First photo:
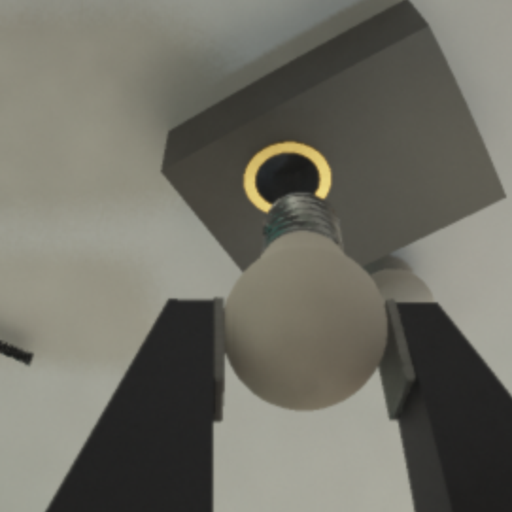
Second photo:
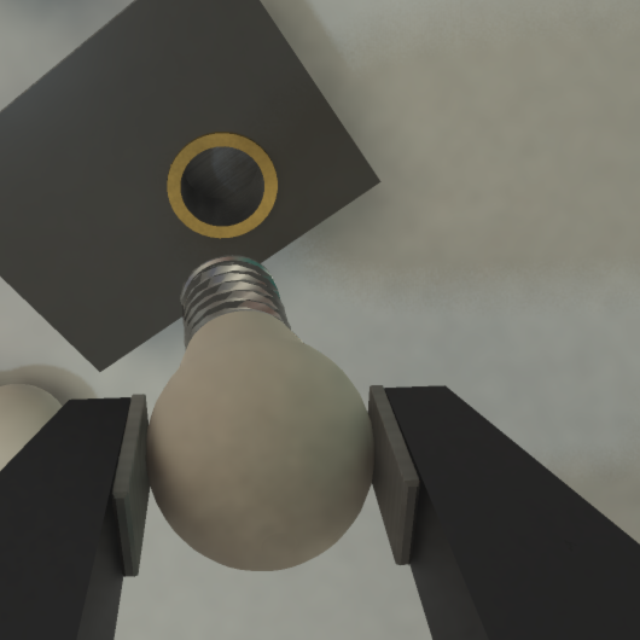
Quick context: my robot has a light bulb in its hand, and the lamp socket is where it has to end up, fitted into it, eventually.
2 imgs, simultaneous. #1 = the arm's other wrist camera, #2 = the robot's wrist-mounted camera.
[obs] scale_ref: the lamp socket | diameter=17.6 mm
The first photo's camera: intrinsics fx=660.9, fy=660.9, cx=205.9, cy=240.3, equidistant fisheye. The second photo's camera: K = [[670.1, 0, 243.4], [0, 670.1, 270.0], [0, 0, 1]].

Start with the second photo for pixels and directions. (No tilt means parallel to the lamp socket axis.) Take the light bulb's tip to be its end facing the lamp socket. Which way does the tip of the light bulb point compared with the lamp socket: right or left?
Left
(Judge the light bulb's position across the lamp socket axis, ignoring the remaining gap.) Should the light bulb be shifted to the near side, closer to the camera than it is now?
Yes
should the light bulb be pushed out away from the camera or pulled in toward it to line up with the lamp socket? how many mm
pulled in toward the camera, 8.4 mm
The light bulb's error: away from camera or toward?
Away from the camera.
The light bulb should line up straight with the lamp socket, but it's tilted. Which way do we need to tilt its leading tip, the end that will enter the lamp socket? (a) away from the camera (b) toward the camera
a
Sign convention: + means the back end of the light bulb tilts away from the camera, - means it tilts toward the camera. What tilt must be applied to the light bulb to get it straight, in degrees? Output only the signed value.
-5
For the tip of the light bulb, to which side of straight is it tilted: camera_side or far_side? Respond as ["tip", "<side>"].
["tip", "camera_side"]
